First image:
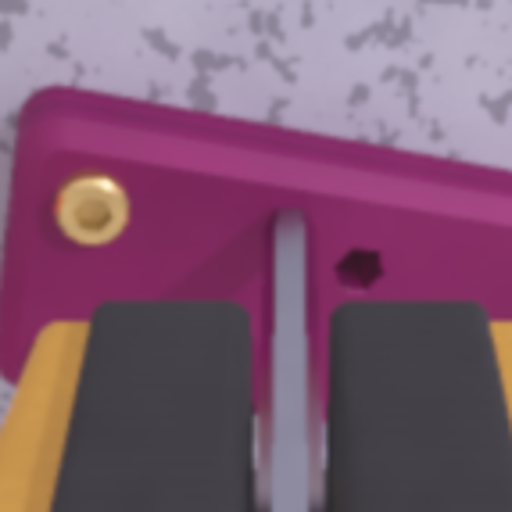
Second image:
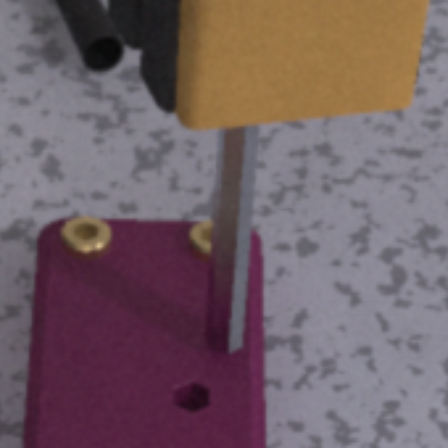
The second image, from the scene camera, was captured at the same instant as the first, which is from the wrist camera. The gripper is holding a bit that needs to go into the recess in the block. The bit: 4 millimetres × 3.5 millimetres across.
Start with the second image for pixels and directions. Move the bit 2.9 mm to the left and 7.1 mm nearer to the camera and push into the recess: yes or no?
No. Tilt the bit's tail end 10.7° nearer to the camera, pivoting on its tip. Twist it 15.7° clockwise, as seen from its tail end. Then make that move, and guide it straight in.
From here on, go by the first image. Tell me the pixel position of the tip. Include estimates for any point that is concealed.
[290, 226]
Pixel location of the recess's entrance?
[359, 270]
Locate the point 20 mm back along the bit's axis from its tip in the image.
[290, 374]
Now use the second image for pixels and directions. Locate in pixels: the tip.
[222, 344]
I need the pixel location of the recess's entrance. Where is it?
[192, 396]
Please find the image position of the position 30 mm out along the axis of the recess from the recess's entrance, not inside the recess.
[204, 171]
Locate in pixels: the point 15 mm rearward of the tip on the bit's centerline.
[232, 220]
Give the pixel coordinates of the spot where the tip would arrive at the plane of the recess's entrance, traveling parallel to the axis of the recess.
[222, 347]
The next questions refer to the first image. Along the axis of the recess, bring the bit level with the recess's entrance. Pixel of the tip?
[288, 223]
